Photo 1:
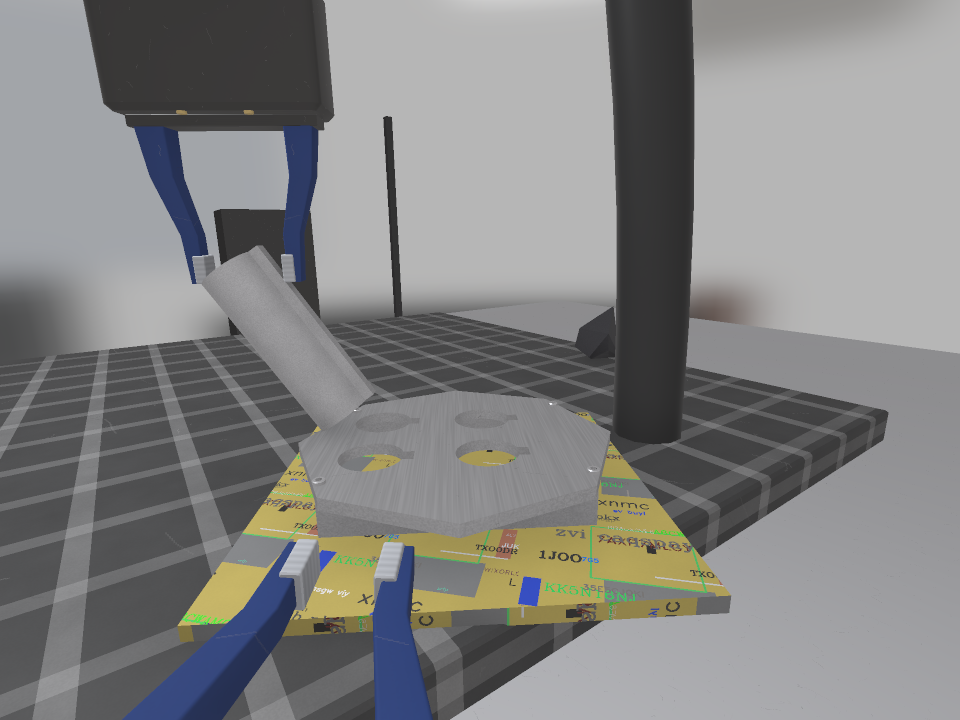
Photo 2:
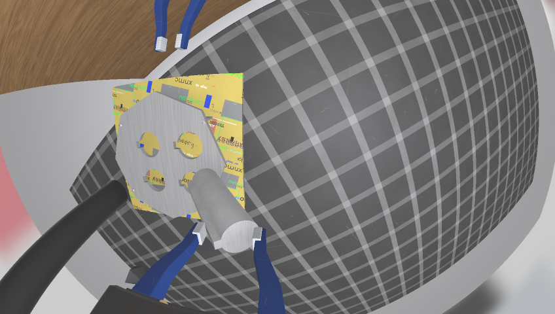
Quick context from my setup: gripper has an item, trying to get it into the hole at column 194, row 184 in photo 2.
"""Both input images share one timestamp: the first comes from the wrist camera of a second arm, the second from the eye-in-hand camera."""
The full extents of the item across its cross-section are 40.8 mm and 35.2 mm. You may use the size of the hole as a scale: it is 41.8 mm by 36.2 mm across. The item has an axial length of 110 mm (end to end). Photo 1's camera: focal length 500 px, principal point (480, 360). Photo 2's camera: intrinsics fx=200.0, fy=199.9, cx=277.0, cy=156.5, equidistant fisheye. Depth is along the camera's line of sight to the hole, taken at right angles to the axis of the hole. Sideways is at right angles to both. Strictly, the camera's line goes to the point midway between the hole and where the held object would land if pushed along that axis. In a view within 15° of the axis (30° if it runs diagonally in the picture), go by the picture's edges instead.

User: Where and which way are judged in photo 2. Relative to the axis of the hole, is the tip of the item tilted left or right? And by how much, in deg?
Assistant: left, 26 deg
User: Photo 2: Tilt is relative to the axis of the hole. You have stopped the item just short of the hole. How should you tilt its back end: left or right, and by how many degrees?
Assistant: Left, 26°
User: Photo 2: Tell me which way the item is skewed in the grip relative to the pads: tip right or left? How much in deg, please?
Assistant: left, 34 deg
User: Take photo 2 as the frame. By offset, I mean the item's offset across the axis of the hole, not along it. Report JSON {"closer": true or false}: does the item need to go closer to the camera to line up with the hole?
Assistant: {"closer": false}
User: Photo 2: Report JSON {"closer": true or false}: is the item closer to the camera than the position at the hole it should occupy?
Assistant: {"closer": true}
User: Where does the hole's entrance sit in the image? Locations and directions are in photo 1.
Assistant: (383, 421)
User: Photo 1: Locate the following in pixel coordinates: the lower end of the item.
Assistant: (345, 413)
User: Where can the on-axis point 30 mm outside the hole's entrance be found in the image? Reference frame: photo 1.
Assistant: (380, 378)
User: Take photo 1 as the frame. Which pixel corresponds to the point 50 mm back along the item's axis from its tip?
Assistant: (294, 349)
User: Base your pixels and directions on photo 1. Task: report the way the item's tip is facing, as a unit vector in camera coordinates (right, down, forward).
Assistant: [0.57, 0.80, 0.19]
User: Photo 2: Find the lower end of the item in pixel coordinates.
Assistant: (205, 181)
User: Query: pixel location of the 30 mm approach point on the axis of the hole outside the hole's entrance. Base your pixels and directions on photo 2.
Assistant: (185, 195)
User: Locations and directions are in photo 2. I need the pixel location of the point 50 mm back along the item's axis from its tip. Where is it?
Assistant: (217, 201)
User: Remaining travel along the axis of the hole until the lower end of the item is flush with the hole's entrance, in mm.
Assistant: 11 mm
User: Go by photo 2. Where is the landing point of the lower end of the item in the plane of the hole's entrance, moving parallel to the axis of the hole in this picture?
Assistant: (208, 177)
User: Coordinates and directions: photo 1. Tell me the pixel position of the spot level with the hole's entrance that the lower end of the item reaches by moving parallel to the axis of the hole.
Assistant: (346, 429)
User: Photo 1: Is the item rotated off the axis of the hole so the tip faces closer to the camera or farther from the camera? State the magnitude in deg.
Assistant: closer, 10 deg
